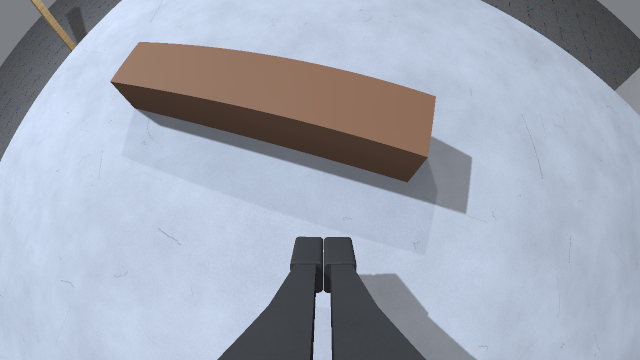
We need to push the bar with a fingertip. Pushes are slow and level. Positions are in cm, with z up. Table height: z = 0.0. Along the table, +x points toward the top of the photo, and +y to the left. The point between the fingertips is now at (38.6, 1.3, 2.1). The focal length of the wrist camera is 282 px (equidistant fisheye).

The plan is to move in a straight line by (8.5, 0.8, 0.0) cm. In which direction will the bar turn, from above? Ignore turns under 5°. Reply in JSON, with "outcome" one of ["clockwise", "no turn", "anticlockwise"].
{"outcome": "anticlockwise"}

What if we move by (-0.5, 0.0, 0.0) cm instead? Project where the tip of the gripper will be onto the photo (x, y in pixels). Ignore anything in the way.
(323, 262)

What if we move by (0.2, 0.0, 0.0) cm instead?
(323, 245)

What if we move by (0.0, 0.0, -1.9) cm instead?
(323, 254)

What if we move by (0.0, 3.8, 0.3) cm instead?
(226, 247)

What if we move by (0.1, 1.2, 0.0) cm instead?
(291, 249)
